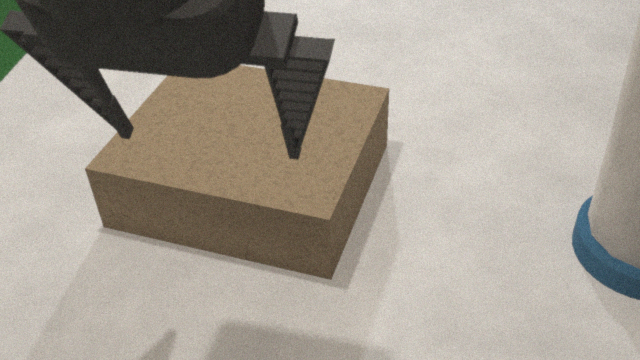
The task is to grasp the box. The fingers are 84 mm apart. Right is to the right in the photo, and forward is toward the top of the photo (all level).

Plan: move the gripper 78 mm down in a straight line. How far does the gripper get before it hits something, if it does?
All the way
